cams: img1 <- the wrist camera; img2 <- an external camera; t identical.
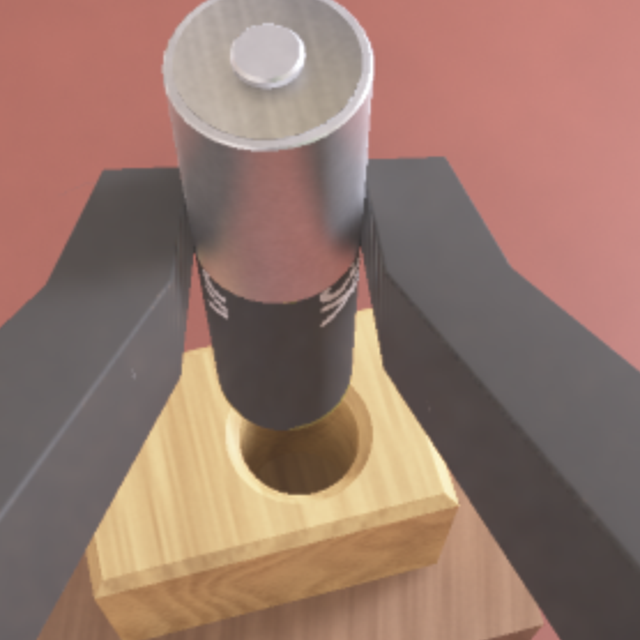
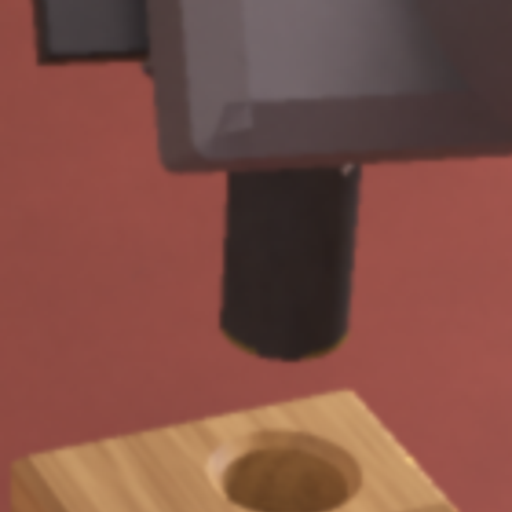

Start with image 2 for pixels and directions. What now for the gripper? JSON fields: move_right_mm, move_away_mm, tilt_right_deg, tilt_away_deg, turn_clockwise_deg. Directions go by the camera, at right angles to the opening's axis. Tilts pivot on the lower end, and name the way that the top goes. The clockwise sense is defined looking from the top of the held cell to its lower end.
{"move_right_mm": 1.8, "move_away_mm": 0.7, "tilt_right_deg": 1, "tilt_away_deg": 0, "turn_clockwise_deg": 0}
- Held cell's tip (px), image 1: (284, 368)
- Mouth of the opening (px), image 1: (299, 432)
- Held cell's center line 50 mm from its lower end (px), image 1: (273, 159)
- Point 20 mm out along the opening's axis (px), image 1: (298, 380)
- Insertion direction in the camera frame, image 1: [0.02, 0.47, 0.88]
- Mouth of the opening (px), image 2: (285, 472)
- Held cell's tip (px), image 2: (284, 328)
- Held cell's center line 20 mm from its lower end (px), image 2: (292, 203)
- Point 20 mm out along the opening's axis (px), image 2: (294, 356)
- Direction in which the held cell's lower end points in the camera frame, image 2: [-0.07, 0.78, 0.62]
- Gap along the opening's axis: 25 mm
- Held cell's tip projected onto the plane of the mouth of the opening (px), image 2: (272, 474)
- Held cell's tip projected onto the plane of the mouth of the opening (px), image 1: (286, 434)
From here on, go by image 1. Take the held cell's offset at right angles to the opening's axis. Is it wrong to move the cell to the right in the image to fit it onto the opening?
No
